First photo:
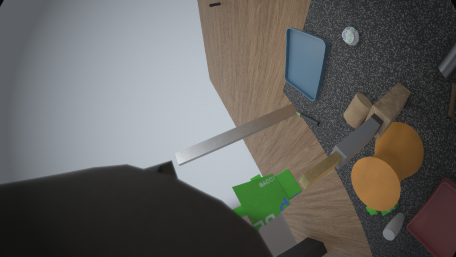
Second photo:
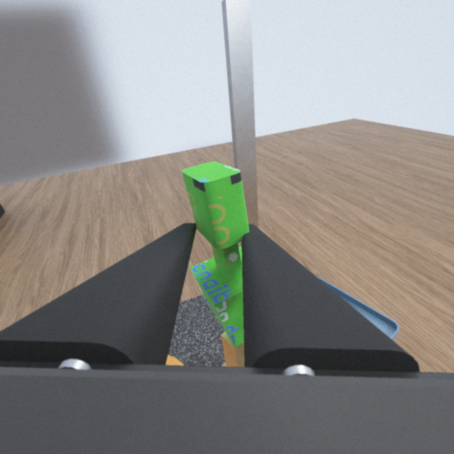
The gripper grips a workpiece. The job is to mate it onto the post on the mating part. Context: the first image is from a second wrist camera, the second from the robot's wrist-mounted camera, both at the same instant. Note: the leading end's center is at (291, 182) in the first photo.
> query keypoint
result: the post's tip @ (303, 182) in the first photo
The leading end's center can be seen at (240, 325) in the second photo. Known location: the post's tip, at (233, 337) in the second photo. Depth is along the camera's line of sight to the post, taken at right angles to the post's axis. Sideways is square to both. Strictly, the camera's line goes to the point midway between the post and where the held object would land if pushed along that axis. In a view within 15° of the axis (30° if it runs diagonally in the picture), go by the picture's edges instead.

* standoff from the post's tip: 9 mm

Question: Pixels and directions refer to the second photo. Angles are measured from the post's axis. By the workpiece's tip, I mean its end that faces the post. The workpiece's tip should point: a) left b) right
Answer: a

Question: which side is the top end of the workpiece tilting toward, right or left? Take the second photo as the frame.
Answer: left

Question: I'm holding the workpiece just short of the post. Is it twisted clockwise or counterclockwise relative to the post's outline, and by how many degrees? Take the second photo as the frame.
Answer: Clockwise, 13 degrees.

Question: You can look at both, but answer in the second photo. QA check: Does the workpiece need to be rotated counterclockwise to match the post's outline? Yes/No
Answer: Yes

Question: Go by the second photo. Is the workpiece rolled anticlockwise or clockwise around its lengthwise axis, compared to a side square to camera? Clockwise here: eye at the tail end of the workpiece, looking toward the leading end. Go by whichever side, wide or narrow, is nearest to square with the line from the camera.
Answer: anticlockwise
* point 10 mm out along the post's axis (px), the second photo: (231, 325)
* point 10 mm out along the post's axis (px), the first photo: (292, 189)

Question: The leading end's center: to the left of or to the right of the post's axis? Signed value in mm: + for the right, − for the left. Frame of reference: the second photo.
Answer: 5

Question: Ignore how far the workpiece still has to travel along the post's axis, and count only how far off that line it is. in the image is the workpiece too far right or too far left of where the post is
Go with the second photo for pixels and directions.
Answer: too far right
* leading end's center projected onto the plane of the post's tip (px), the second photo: (241, 335)
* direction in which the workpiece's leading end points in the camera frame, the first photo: [0.88, -0.46, 0.08]
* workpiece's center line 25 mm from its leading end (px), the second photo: (233, 289)
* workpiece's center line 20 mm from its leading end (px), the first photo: (266, 197)

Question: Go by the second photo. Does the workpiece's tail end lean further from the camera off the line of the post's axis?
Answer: yes

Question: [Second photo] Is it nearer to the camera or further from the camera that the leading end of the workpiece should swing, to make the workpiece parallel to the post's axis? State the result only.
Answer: further

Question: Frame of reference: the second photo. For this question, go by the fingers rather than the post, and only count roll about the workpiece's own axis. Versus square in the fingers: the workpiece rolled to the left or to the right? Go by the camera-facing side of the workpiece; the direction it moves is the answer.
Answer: right
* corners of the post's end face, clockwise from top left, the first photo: (302, 174), (309, 182), (304, 189), (299, 181)

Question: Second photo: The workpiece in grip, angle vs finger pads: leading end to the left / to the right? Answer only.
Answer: right
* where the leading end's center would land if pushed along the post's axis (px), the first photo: (301, 176)
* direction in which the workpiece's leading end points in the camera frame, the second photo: [0.17, 0.88, 0.45]
